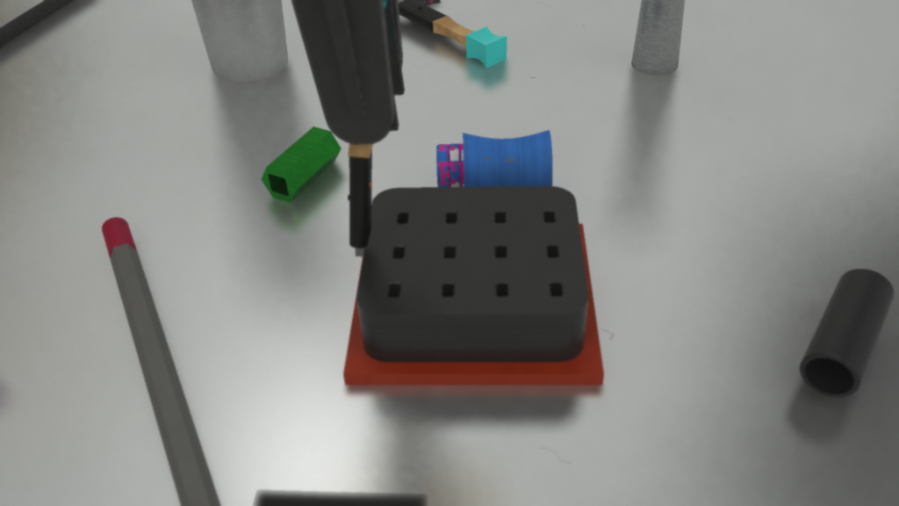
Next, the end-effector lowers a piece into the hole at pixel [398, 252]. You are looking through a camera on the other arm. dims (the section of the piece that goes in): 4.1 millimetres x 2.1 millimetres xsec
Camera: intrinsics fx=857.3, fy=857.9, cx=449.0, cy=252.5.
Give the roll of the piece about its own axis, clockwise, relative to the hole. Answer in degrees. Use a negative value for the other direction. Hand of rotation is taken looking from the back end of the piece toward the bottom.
1
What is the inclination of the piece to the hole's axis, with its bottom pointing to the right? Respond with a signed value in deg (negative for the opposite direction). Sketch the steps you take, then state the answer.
Bottom at x=360, y=252
20 mm back along its center line: x=360, y=182
If it were straight, that would be at x=351, y=187
The difference has a component of 9.4 px to the right
At about 4.25 px/mm, that's 9.4 / 4.25 = 2.2 mm
Its back end leans asin(2.2 / 20) = 6° that way, so its bottom points to the left
Answer: -6
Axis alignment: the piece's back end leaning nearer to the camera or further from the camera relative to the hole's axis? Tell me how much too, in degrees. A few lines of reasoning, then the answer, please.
If it were straight, the piece would be seen about 50° from end-on
It's seen about 56° from end-on
Its back end leans 56 - 50 = 6° further from the camera, so its bottom points nearer to the camera
Answer: further, 6°
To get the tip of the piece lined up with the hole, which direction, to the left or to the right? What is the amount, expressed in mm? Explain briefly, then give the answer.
Bottom at x=360, y=252, hole at x=398, y=252
Gap along the axis ≈ 0.5 mm
Pushed straight in, it lands at x=360, y=253
Its miss has a component of 38.1 px to the left
Scale that way ≈ 4.0 px/mm
Offset = 38.1 / 4.0 = 9.5 mm
Answer: right, 9.5 mm
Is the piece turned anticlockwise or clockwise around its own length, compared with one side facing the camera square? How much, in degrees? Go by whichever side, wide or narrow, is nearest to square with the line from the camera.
clockwise, 8°
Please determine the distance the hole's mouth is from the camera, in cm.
21.5 cm
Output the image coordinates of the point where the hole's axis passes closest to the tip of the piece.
x=398, y=250
